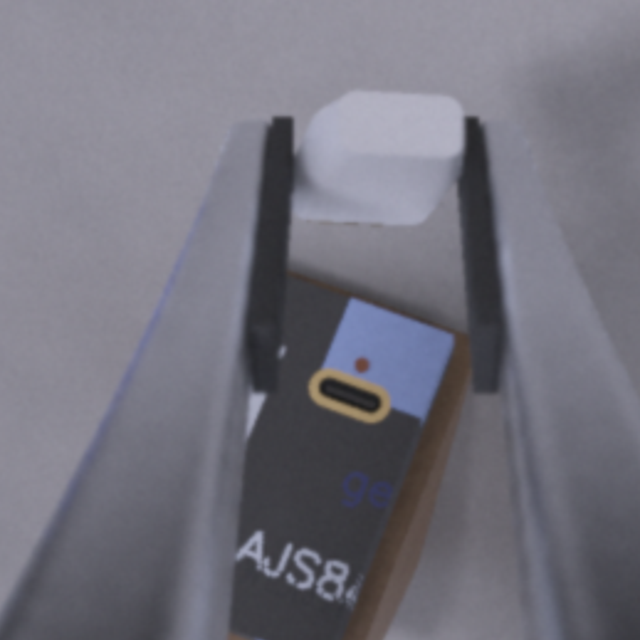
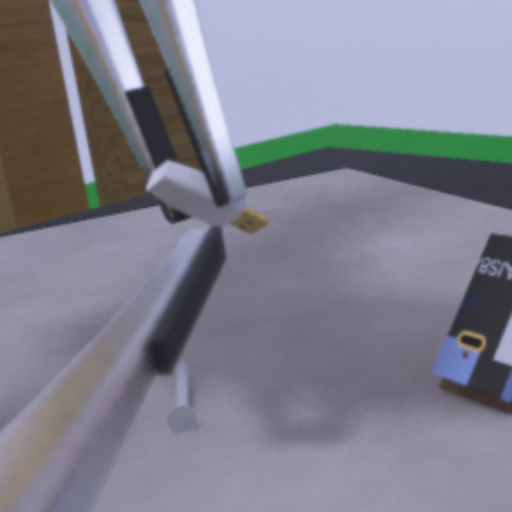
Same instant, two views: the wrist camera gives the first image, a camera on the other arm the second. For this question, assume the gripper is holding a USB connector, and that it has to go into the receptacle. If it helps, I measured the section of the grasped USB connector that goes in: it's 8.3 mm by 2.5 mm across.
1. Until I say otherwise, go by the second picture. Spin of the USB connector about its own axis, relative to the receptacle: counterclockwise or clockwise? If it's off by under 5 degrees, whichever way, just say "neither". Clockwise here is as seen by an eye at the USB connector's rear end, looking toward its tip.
Counterclockwise

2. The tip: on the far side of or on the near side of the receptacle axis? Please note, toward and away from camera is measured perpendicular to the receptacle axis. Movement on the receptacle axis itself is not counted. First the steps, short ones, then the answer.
The second picture: tip at (260, 226), receptacle at (471, 341)
The first picture: tip at (345, 211), receptacle at (350, 395)
Let g be the gap along the axis, d the offset away from the second picture's camera, and s the offset downward in the second picture
s ≈ 0.1 mm
In the second picture it looks 54.8 mm out along the axis: 0.67 g + 0.74 d = 54.8
In the first picture it looks 15.5 mm out along the axis: 0.25 g - 0.68 d + 0.69 s = 15.5
Solving: g = 76.0 mm, d = 5.2 mm
Answer: Far side

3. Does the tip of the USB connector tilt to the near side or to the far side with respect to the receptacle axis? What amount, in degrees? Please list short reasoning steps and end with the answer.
If it were straight, the USB connector would be seen about 57° from end-on
It's seen about 71° from end-on
Its rear end leans 71 - 57 = 14° to the far side, so its tip points to the near side
Answer: Near side, 14 degrees

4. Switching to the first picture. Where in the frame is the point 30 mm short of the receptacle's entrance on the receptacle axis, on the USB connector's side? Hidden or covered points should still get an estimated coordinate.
(332, 329)

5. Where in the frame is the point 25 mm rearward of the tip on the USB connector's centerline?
(400, 125)

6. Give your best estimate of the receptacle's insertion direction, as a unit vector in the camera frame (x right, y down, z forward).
[0.04, 0.34, 0.94]

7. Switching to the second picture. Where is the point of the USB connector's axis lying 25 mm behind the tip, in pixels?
(158, 175)

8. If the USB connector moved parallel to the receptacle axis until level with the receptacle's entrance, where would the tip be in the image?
(459, 335)

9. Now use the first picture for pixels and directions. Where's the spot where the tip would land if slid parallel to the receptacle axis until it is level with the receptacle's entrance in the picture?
(385, 413)

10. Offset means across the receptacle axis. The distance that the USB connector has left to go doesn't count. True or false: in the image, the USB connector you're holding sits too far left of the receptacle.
False

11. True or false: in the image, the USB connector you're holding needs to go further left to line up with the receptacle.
True

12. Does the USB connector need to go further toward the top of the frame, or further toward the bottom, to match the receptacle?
Further toward the top
